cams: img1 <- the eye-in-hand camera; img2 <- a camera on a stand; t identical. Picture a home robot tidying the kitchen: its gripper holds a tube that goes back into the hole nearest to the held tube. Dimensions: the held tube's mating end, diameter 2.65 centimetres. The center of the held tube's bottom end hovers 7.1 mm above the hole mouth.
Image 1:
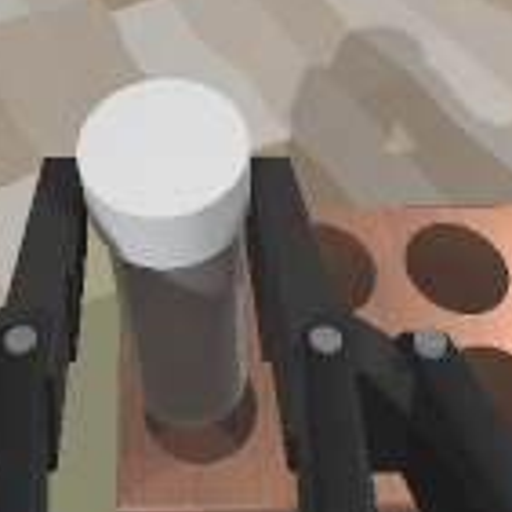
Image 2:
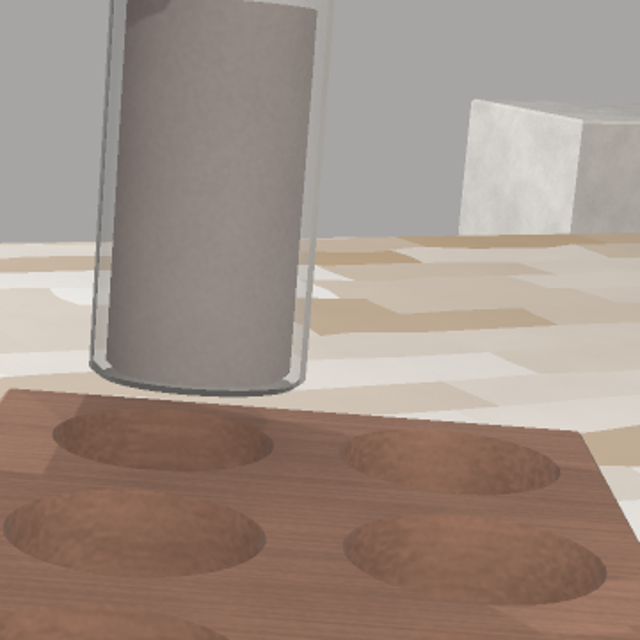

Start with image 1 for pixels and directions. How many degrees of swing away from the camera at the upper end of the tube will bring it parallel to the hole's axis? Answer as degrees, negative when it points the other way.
1

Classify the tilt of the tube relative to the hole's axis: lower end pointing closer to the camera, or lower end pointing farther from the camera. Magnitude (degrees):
Farther, 1°

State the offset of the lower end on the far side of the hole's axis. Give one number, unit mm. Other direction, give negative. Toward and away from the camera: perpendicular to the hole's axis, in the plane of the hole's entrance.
3.3

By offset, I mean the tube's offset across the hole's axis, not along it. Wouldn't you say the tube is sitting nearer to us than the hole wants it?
No

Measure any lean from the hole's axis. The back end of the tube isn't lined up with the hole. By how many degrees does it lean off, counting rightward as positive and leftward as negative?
-5°

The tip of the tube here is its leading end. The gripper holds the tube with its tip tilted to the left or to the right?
The tip is tilted to the right.

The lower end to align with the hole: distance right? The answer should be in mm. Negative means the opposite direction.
2.7

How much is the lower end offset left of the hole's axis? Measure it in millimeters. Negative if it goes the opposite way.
2.7
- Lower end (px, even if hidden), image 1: (189, 372)
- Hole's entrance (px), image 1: (199, 403)
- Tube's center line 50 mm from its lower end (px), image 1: (174, 245)
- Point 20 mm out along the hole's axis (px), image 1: (202, 358)
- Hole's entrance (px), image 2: (163, 438)
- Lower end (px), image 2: (197, 379)
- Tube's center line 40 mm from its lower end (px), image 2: (219, 46)
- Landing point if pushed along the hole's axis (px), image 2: (193, 435)
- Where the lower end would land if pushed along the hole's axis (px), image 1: (188, 388)
